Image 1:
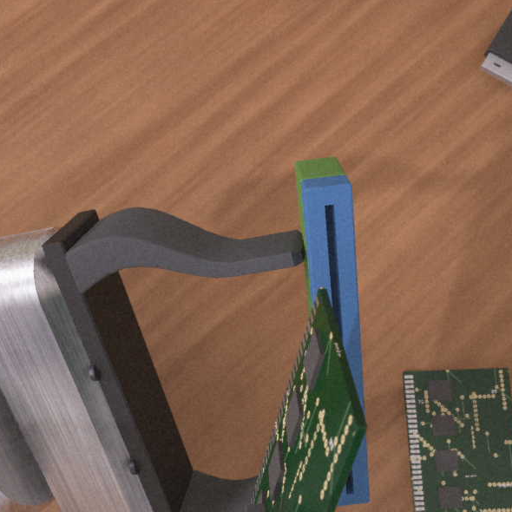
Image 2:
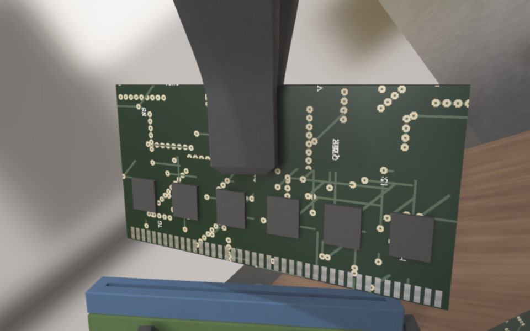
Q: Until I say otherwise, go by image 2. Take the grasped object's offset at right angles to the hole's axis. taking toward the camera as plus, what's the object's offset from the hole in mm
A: +20.9 mm

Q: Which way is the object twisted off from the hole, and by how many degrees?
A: Clockwise, 21°

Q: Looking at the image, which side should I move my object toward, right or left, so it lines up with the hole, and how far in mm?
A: Left, 5.0 mm

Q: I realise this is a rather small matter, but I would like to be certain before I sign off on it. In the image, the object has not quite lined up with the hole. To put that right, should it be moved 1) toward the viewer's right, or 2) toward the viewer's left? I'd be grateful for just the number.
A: 2

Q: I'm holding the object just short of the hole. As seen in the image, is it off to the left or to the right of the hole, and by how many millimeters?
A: To the right, 5.0 mm

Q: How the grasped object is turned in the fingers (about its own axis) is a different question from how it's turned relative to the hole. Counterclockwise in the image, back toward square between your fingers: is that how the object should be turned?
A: Yes
